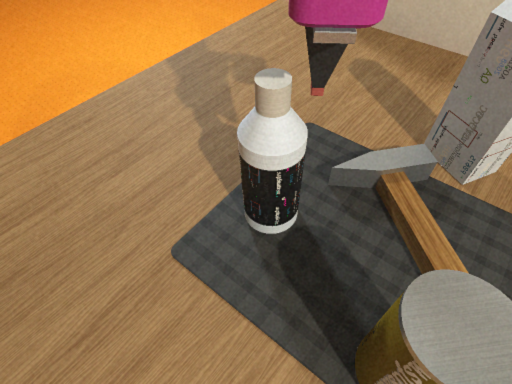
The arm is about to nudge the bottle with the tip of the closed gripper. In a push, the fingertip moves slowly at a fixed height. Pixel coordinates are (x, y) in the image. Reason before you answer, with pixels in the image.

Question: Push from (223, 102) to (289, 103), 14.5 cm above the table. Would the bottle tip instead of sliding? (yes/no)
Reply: Center of mass: (271, 169)
The push is 14.5 cm up, and the edge of the base is 3.0 cm past the center of mass.
Tipping takes table friction over about 0.2, and most tables have more.
Answer: yes
